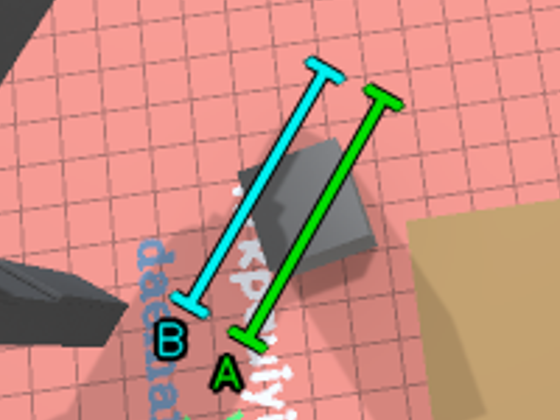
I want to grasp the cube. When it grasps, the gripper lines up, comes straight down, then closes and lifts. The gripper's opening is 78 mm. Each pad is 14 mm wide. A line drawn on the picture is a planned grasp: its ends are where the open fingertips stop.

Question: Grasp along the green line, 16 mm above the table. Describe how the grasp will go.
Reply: It's held firmly, and lifts cleanly.
